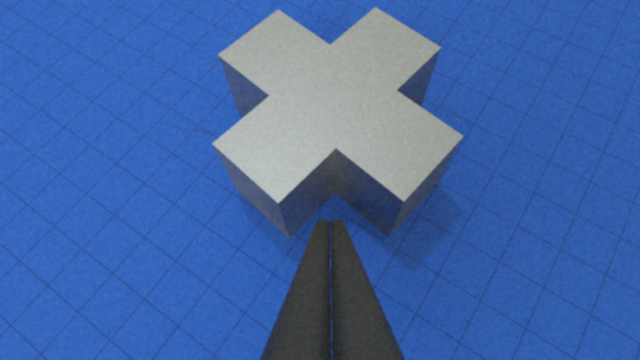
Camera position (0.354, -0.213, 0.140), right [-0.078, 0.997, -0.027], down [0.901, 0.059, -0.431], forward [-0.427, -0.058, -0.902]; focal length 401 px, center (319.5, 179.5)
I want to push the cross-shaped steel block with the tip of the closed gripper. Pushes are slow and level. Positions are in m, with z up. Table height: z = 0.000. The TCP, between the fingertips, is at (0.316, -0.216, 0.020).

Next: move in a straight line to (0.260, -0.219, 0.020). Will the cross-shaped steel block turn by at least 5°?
No.

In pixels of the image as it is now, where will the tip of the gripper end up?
(333, 90)

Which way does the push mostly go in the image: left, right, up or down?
up

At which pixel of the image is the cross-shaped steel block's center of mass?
(332, 122)

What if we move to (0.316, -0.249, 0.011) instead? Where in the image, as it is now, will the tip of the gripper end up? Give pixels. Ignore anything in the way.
(234, 237)

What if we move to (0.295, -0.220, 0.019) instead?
(324, 173)
